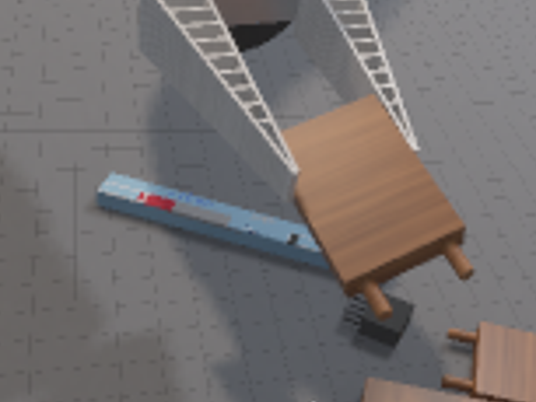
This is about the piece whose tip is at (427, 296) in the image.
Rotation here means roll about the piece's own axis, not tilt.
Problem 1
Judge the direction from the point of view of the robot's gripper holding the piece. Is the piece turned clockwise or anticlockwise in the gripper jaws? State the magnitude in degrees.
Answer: Clockwise, 19.3 deg
